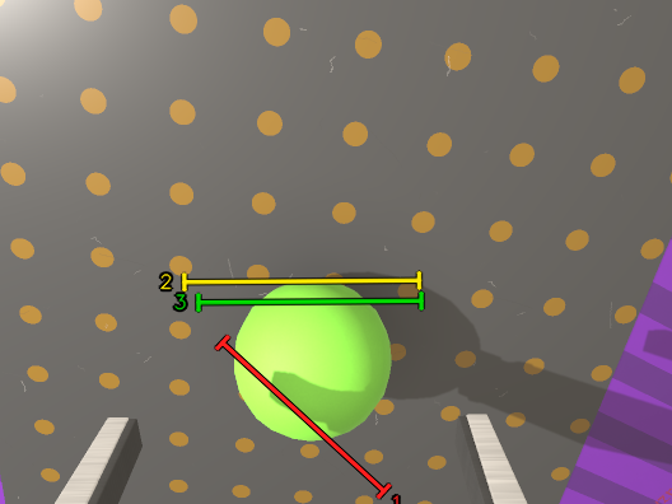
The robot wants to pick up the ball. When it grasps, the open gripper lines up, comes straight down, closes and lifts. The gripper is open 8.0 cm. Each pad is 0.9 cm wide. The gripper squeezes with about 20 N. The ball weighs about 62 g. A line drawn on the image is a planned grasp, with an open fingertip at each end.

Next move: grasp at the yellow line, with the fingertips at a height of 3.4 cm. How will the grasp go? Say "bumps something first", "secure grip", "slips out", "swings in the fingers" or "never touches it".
never touches it
